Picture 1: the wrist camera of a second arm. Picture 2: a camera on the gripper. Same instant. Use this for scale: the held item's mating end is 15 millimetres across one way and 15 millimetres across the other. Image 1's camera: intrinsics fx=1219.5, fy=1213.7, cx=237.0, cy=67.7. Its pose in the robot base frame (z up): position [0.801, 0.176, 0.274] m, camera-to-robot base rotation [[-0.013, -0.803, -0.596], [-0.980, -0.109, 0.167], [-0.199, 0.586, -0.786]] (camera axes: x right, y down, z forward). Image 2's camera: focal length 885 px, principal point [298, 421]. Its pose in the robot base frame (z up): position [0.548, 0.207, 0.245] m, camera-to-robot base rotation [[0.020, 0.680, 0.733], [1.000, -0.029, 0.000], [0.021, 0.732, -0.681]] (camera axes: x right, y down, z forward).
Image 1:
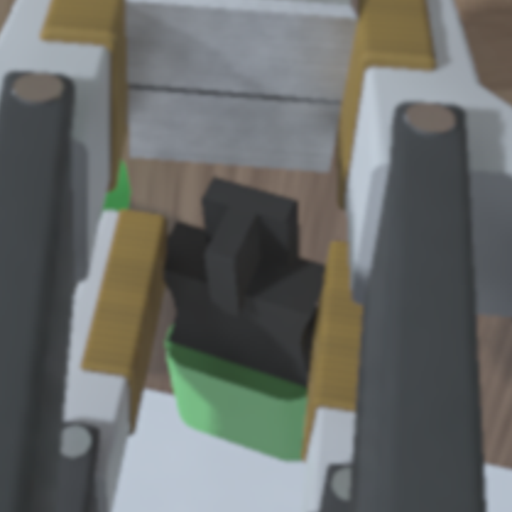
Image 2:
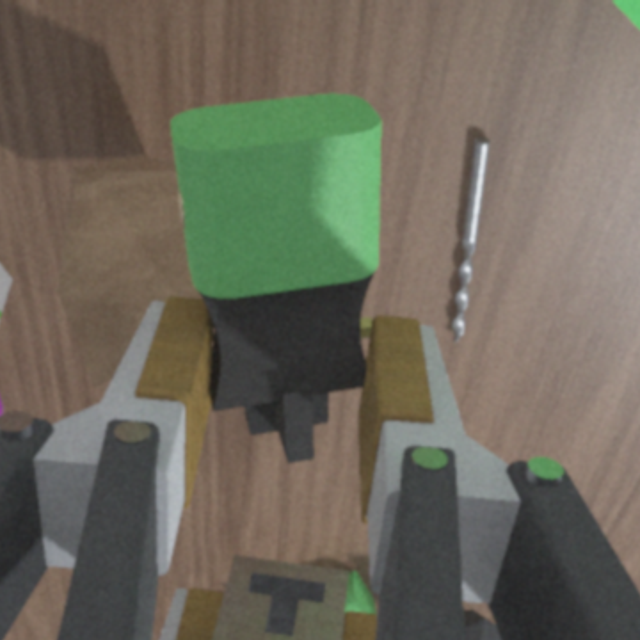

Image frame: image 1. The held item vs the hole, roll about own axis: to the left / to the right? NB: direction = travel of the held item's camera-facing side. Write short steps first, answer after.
Across its leading end, its midline runs from [196, 208] to [279, 232]
Matched to the hole, that would run from [192, 220] to [282, 221]
So it's rolled about 19° to the left
Answer: Left
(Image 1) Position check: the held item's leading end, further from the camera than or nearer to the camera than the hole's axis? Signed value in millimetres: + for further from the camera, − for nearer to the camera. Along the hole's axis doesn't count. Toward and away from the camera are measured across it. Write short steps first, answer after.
Image 1: leading end at [237, 220], hole at [235, 88]
Image 2: leading end at [292, 437], hole at [283, 605]
Let g be the gap along the axis, d the offset away from image 1's camera, and s the offset to the right in image 1
s ≈ 1.9 mm
In image 1 it looks 20.9 mm out along the axis: 0.64 g - 0.77 d + 0.01 s = 20.9
In image 2 it looks 29.9 mm out along the axis: 0.69 g + 0.72 d + 0.03 s = 29.9
Solving: g = 38.3 mm, d = 4.7 mm
Answer: +4.7
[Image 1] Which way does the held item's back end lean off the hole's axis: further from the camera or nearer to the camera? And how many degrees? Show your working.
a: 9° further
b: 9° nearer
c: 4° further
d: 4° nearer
Leading end at [237, 220]
50 mm back along its center line: [253, 383]
If it were straight, that would be at [223, 365]
The difference has a component of 16.6 px nearer to the camera
At about 4.9 px/mm, that's 16.6 / 4.9 = 3.4 mm
Its back end leans asin(3.4 / 50) = 4° that way, so its leading end points further from the camera
Answer: d
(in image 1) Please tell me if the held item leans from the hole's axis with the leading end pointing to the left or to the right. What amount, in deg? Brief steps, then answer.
Leading end at [237, 220]
50 mm back along its center line: [253, 383]
If it were straight, that would be at [223, 365]
The difference has a component of 30.7 px to the right
At about 5.33 px/mm, that's 30.7 / 5.33 = 5.8 mm
Its back end leans asin(5.8 / 50) = 7° that way, so its leading end points to the left
Answer: Left, 7°
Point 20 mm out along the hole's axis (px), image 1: [228, 176]
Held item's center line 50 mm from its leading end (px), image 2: [277, 173]
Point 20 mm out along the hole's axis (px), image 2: [291, 531]
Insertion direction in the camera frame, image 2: [-0.08, 0.82, 0.57]
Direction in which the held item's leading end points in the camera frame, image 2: [0.04, 0.79, 0.62]
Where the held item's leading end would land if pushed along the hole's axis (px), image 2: [277, 587]
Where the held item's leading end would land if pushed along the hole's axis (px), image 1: [251, 62]
